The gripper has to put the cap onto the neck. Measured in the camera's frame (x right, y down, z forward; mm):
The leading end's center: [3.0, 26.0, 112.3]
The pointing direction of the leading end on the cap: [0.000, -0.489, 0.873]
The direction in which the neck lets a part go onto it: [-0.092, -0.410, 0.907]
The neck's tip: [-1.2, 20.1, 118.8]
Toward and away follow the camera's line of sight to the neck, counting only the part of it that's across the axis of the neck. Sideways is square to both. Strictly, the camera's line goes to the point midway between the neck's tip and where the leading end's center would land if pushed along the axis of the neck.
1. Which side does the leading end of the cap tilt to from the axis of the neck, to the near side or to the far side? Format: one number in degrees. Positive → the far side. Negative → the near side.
-4.2
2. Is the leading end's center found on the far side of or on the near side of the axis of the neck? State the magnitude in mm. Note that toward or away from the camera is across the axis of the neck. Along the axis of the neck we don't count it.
far side, 3 mm
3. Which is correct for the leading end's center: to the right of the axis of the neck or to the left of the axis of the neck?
right
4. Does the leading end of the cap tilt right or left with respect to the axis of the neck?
right
